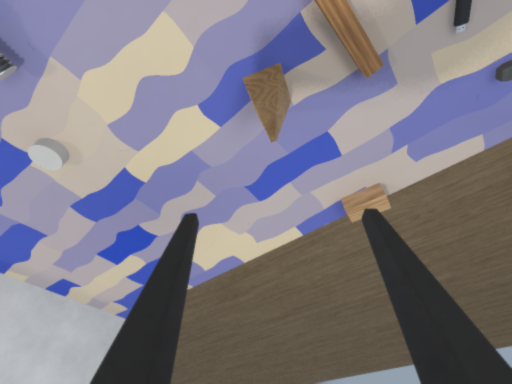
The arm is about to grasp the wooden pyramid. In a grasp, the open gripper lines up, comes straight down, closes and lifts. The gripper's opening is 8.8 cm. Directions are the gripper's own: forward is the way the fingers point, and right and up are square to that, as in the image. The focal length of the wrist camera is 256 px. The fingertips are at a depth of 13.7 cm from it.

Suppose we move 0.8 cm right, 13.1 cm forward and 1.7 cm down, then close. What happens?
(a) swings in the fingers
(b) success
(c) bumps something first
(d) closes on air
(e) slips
e
